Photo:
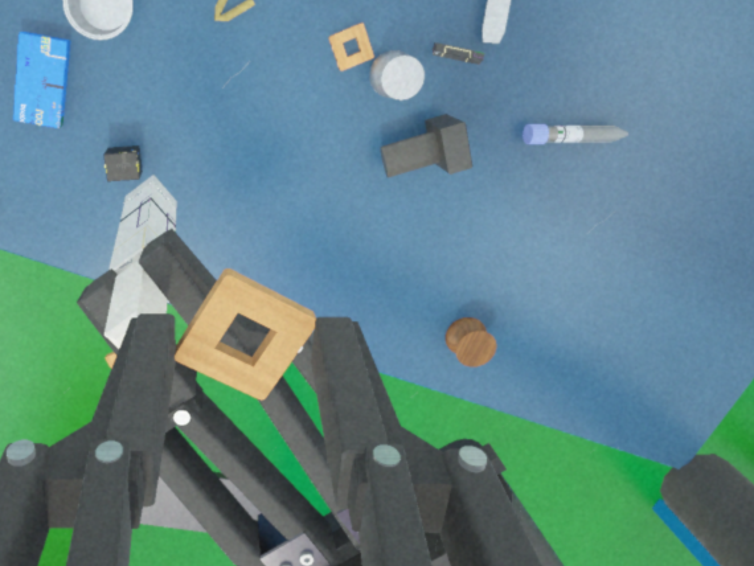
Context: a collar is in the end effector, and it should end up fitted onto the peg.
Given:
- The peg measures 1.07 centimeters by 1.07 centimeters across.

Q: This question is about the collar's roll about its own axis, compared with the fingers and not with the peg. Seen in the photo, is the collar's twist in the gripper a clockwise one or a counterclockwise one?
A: It's a clockwise twist.
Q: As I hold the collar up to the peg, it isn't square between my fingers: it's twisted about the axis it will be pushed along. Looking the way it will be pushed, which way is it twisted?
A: Clockwise
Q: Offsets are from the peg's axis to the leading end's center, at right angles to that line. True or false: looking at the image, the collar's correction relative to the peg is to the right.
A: False
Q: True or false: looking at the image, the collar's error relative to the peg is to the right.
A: True
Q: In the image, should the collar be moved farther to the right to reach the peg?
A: No
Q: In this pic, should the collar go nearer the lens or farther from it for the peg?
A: Farther
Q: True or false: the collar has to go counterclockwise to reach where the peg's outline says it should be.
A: False.
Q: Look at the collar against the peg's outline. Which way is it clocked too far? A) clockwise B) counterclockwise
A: B
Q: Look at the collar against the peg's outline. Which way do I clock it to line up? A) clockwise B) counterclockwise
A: A
